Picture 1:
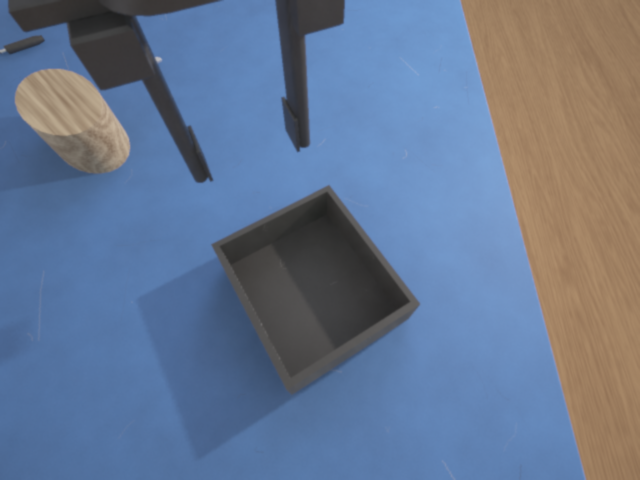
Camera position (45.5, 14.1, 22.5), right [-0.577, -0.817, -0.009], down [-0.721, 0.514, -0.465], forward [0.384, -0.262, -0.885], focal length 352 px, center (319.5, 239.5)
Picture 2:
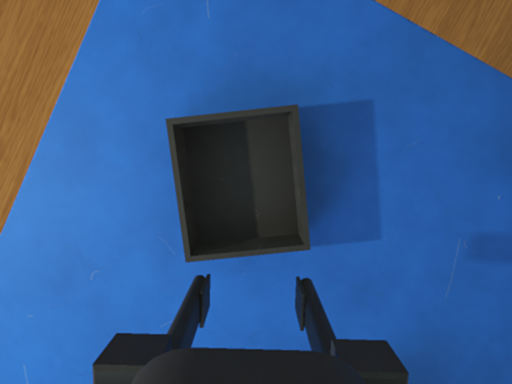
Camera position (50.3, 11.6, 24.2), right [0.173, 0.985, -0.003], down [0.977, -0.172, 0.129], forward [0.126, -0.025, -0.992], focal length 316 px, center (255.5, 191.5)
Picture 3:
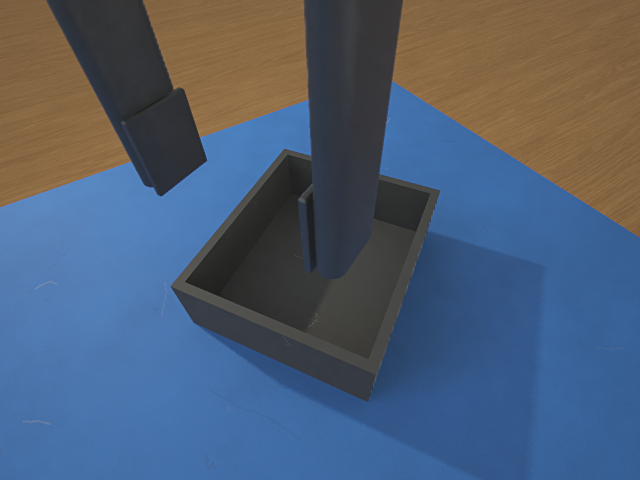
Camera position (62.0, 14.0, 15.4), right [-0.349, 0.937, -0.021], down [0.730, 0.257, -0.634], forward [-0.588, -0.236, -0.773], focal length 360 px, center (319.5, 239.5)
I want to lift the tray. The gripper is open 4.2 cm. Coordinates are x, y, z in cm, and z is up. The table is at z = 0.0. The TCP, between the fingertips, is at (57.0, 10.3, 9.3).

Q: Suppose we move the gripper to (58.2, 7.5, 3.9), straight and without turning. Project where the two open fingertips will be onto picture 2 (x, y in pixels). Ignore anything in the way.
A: (185, 277) and (247, 279)

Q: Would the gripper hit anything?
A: No.
